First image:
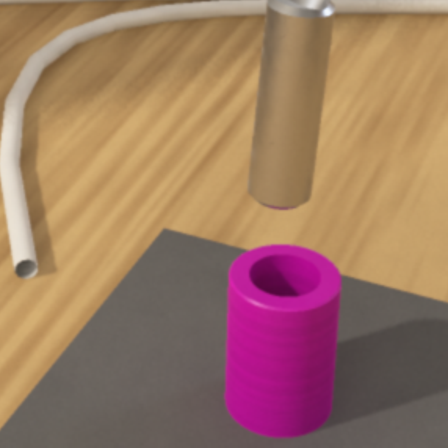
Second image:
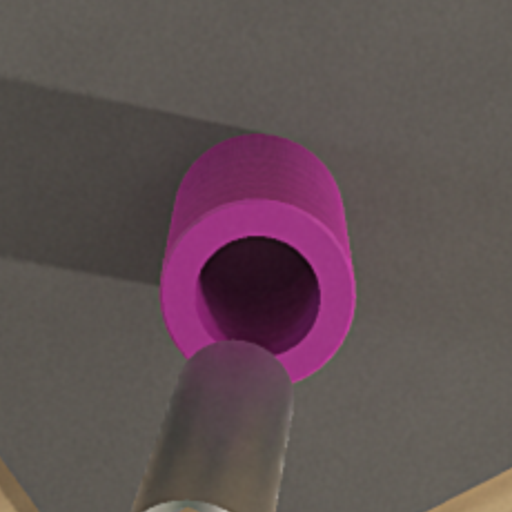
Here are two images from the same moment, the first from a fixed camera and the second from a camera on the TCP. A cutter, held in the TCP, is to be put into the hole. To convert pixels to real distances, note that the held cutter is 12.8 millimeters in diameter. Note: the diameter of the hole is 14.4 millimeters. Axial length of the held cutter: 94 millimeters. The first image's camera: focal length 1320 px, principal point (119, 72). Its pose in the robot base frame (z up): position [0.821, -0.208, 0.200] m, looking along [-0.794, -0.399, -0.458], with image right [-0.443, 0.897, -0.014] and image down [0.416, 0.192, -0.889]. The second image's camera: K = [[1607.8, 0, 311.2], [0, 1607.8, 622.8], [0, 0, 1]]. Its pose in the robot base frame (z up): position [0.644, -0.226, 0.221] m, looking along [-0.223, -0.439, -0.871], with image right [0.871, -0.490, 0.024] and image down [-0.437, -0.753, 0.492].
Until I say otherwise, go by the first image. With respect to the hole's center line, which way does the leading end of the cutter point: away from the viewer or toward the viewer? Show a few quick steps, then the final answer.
Leading end at (278, 196)
30 mm back along its center line: (294, 59)
If it were straight, that would be at (285, 61)
The difference has a component of 3.7 px away from the viewer
At about 2.37 px/mm, that's 3.7 / 2.37 = 1.6 mm
Its back end leans asin(1.6 / 30) = 3° that way, so its leading end points toward the viewer
Answer: Toward
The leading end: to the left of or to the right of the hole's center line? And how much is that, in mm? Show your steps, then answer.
Leading end at (278, 196), hole at (285, 275)
Gap along the axis ≈ 14.8 mm
Pushed straight in, it lands at (275, 257)
Its miss has a component of 10.4 px to the left
Scale that way ≈ 4.99 px/mm
Offset = 10.4 / 4.99 = 2.1 mm
Answer: 2.1 mm left
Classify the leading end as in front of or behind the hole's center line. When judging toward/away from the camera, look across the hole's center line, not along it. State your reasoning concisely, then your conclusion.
The first image: leading end at (278, 196), hole at (285, 275)
The second image: leading end at (235, 392), hole at (257, 298)
Let g be the gap along the axis, d the offset away from the first image's camera, and s the offset to the right in the first image
s ≈ -2.1 mm
In the first image it looks 15.4 mm out along the axis: 0.81 g + 0.58 d = 15.4
In the second image it looks -2.2 mm across the axis (right is positive): -0.65 d - 0.76 s = -2.2
Solving: g = 14.8 mm, d = 5.8 mm
Answer: Behind
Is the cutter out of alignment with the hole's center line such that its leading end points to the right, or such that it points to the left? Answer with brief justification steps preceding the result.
Leading end at (278, 196)
30 mm back along its center line: (294, 59)
If it were straight, that would be at (285, 61)
The difference has a component of 9.4 px to the right
At about 5.34 px/mm, that's 9.4 / 5.34 = 1.8 mm
Its back end leans asin(1.8 / 30) = 3° that way, so its leading end points to the left
Answer: Left
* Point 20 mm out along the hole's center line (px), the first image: (289, 190)
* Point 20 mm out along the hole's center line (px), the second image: (256, 359)
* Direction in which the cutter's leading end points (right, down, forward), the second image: [0.05, -0.49, 0.87]
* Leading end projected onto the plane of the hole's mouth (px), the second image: (238, 345)
